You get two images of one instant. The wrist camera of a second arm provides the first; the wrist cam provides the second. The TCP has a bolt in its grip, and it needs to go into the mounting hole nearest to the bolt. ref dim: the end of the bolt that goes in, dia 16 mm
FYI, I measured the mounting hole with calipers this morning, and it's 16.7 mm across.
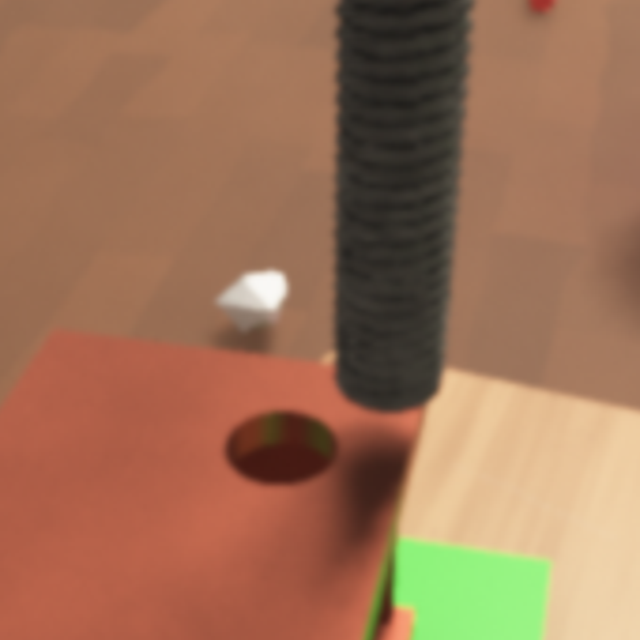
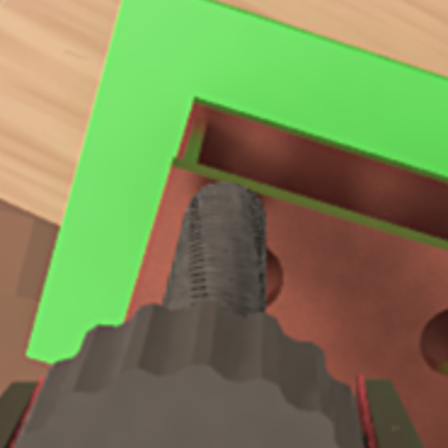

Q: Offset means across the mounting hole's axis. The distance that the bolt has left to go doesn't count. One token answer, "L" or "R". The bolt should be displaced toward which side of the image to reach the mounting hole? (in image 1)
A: L
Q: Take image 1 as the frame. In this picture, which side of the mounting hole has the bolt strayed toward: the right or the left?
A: It has strayed toward the right.
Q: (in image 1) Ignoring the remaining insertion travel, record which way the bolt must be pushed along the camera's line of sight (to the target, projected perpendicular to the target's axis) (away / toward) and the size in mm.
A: Toward, 4.5 mm
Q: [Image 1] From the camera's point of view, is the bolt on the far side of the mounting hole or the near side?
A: The far side
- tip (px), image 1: x=388, y=381
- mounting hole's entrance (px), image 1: x=281, y=447
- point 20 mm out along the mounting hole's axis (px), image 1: x=275, y=335
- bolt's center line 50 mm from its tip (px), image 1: x=403, y=38
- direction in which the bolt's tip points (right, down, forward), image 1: [0.02, 0.74, 0.67]
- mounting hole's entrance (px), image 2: x=243, y=277
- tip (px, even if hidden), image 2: x=225, y=219
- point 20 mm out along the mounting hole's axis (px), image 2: x=239, y=321
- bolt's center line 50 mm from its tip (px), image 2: x=210, y=338
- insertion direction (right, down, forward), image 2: [0.00, -0.34, 0.94]
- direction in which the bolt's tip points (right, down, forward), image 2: [-0.01, -0.33, 0.94]
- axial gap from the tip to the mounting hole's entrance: 8.4 mm
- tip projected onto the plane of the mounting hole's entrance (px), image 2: x=227, y=204
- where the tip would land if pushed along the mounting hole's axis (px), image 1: x=387, y=426
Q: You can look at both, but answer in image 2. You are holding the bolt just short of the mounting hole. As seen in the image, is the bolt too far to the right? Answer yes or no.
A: No
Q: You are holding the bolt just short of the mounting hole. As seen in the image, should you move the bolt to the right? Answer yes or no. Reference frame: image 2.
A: Yes
